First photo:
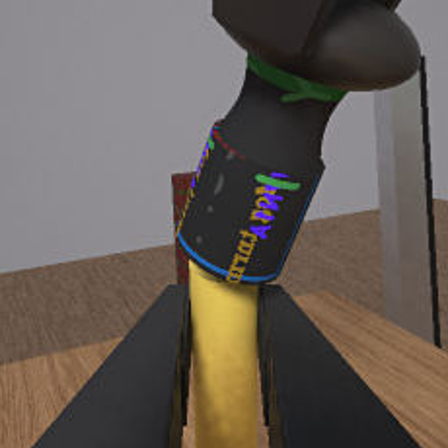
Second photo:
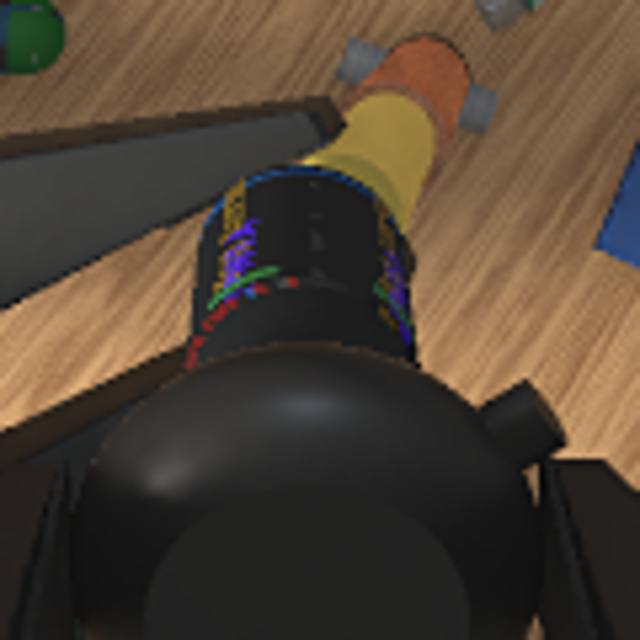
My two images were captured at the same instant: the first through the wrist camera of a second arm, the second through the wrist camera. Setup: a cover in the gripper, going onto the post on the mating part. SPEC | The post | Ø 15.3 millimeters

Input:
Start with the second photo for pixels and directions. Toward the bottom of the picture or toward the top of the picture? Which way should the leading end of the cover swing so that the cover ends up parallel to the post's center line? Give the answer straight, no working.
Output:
Down
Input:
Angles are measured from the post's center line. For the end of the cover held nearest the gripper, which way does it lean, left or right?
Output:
right
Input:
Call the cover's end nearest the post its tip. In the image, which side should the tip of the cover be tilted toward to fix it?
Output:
Right
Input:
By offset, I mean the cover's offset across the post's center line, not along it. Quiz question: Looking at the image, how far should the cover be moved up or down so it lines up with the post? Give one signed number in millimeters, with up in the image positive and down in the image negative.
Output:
+3 mm
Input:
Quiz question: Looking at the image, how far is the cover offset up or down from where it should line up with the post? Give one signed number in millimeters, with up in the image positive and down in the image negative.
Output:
-3 mm
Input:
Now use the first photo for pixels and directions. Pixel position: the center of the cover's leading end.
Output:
[228, 247]
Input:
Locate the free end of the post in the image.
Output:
[223, 261]
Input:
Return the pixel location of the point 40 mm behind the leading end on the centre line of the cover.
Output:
[296, 74]
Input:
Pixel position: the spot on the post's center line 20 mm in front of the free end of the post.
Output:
[222, 178]
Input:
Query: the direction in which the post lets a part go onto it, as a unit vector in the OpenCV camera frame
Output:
[0.01, 0.96, 0.27]
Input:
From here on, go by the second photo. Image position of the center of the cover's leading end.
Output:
[300, 256]
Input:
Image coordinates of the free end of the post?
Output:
[339, 218]
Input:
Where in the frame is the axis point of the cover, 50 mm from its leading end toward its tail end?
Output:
[305, 561]
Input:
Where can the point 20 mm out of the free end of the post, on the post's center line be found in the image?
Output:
[316, 255]
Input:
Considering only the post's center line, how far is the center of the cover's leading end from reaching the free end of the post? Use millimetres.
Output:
6 mm
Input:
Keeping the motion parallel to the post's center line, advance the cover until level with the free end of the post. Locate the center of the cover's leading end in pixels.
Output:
[308, 245]
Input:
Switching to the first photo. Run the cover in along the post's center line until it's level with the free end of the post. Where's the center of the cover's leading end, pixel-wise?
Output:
[228, 274]
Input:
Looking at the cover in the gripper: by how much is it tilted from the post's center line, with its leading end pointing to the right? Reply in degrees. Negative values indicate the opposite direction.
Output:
-19
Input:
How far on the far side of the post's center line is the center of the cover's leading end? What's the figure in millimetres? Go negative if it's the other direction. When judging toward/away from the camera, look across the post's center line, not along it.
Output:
-5
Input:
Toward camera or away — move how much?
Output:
5 mm away from the camera.
